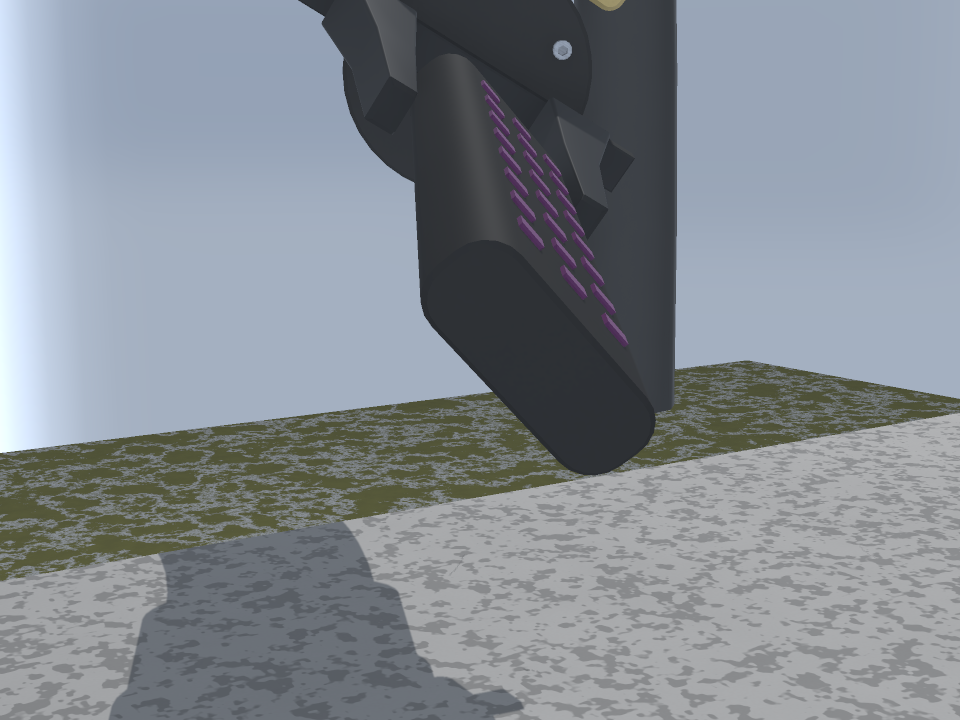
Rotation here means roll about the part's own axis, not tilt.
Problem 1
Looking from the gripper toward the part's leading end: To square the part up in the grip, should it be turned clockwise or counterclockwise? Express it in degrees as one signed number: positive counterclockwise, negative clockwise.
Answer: -18

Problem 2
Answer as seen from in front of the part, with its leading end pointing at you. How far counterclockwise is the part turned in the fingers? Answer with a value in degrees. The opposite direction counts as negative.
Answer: -18

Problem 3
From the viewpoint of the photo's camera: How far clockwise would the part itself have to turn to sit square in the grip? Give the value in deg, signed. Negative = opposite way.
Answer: -18

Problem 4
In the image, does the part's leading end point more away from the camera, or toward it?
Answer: toward

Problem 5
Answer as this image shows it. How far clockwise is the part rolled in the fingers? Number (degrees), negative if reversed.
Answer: 18
